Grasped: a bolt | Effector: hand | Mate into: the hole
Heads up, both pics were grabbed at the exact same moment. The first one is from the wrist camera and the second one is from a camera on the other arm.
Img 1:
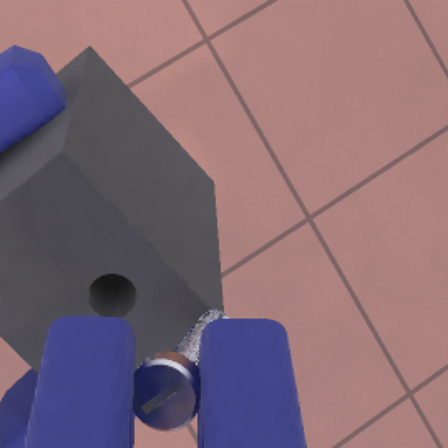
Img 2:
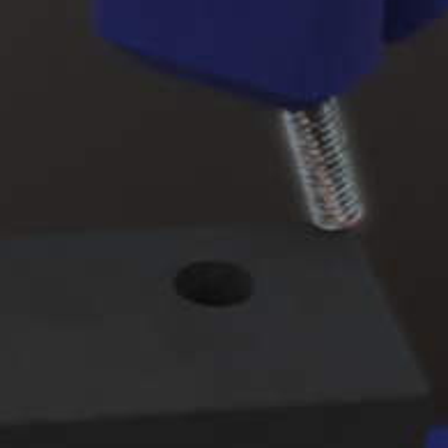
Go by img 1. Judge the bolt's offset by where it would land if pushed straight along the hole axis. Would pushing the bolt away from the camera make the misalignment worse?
Yes
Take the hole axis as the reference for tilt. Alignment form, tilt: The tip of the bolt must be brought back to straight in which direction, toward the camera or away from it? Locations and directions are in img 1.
The tip must be brought back 11° toward the camera.
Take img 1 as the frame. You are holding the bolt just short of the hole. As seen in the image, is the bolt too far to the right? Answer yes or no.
Yes
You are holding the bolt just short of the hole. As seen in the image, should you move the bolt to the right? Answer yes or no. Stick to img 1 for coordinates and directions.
No
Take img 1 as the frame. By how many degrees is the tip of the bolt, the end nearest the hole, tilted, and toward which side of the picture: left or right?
15° to the right
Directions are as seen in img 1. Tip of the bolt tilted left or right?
Right
